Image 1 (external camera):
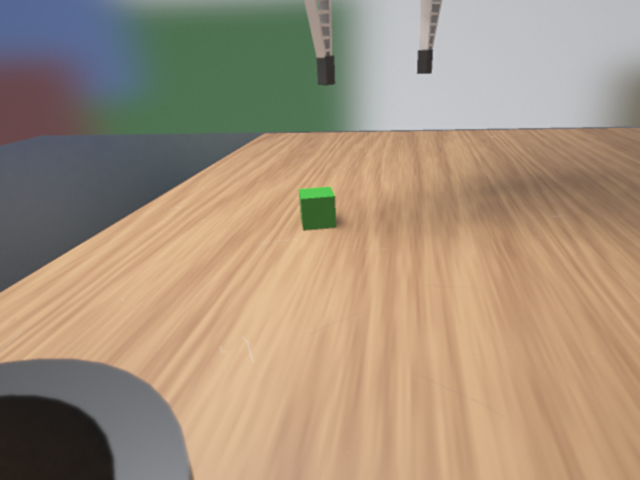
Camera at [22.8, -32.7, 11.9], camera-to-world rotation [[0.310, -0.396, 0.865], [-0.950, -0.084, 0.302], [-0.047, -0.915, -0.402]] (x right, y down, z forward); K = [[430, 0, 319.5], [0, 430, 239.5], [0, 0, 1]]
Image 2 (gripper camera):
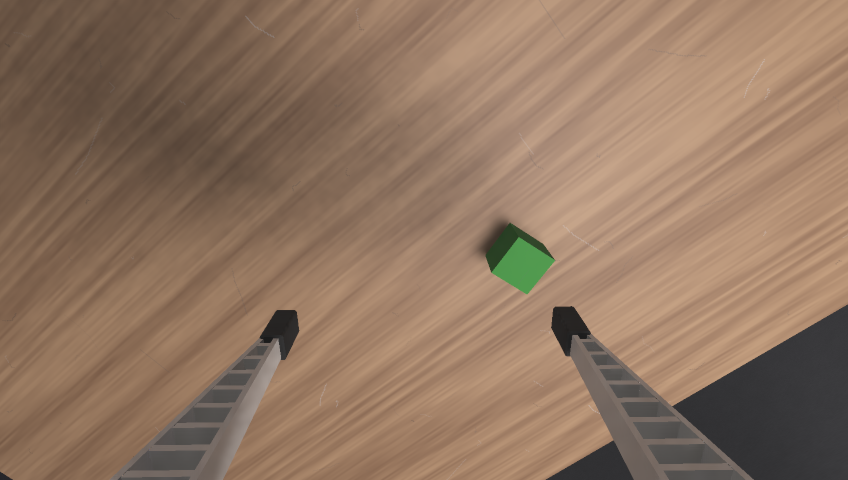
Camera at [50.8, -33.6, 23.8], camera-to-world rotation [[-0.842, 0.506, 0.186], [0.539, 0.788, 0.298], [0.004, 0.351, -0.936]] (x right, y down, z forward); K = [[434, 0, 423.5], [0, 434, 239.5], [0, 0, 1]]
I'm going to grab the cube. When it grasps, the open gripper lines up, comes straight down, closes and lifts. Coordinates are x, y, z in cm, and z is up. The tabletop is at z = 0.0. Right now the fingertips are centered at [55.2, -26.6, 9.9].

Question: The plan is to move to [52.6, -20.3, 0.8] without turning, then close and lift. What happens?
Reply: The fingers miss it, and close on air.
